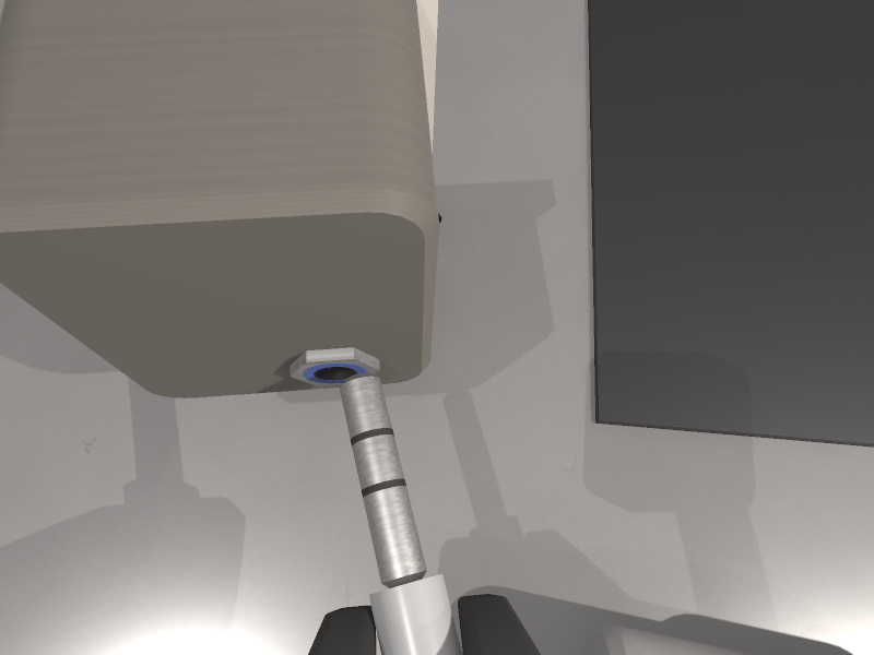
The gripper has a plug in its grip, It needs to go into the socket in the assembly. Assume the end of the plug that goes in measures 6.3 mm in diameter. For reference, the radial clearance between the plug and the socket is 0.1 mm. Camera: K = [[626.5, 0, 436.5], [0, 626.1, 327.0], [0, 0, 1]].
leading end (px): (358, 378)
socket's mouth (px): (335, 373)
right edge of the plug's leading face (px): (373, 375)
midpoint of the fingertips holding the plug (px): (416, 608)
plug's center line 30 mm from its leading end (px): (405, 584)
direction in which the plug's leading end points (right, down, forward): [-0.26, -0.90, 0.36]
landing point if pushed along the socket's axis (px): (358, 368)
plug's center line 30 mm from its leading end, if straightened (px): (367, 591)
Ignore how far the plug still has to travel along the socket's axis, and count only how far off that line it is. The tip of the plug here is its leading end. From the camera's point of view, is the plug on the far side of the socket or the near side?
The near side
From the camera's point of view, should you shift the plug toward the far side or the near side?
The far side
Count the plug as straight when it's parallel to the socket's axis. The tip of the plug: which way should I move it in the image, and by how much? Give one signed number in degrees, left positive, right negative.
-10°
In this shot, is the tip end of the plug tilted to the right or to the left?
It's tilted to the left.
